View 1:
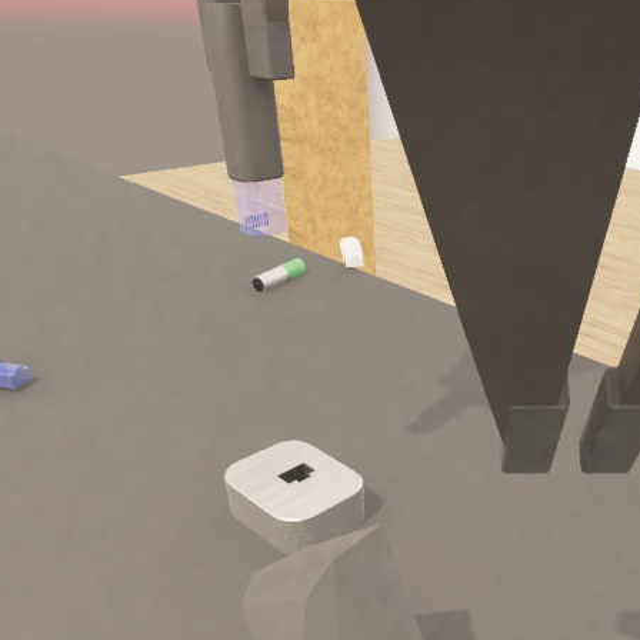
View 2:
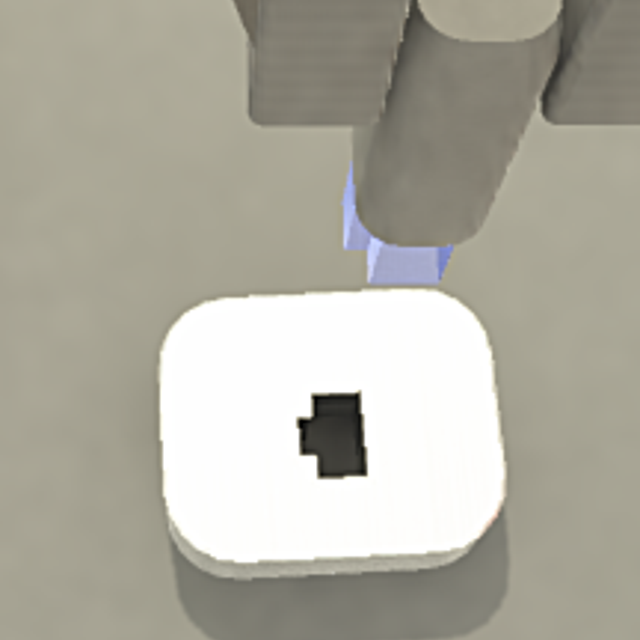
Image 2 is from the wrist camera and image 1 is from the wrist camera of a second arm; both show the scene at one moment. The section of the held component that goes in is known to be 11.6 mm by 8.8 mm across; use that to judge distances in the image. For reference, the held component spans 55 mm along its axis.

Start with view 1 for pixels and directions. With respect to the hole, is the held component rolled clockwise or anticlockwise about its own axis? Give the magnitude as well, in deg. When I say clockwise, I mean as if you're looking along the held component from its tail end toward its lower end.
Clockwise, 3 degrees
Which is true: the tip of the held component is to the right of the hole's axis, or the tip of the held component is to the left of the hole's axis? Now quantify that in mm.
0 mm
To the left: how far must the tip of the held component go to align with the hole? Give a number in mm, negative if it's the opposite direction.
0
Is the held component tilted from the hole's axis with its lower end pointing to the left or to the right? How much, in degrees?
0 degrees
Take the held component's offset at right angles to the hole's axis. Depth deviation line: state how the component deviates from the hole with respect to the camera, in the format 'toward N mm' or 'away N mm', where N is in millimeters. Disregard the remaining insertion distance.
toward 1 mm
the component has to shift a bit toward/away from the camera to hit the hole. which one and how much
away, 1 mm
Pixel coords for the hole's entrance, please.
(296, 473)
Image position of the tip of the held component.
(264, 231)
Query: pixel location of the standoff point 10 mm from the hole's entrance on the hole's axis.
(293, 450)
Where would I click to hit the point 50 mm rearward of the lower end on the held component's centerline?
(236, 28)
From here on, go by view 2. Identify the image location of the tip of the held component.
(400, 226)
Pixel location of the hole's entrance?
(339, 434)
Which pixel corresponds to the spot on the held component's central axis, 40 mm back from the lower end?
(457, 51)
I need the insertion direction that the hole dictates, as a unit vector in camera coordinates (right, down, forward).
[0.01, 0.35, 0.94]
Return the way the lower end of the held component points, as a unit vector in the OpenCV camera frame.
[0.01, 0.35, 0.94]
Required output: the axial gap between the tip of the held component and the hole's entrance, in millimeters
87 mm
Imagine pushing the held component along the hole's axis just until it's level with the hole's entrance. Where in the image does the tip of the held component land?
(333, 434)
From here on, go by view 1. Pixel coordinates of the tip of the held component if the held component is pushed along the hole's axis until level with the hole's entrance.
(297, 474)
